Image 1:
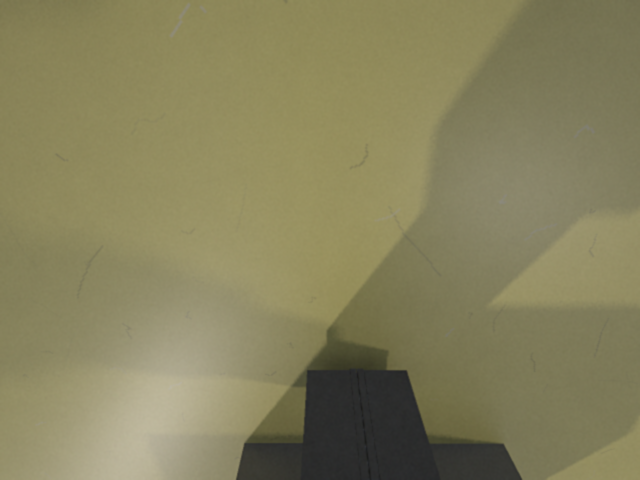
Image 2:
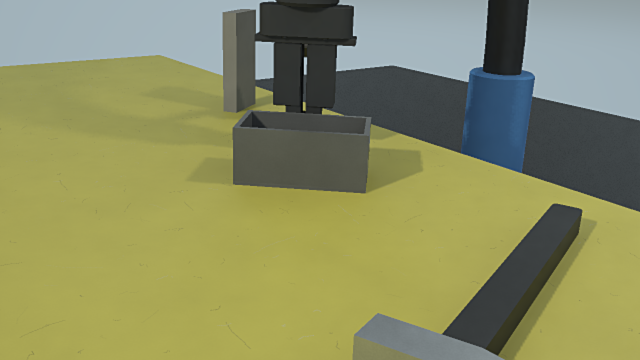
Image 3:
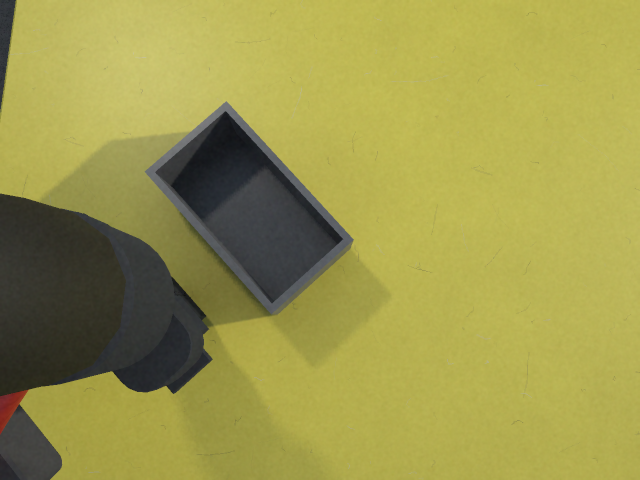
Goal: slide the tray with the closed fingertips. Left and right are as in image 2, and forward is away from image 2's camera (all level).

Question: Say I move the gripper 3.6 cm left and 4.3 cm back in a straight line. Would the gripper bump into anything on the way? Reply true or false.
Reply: true
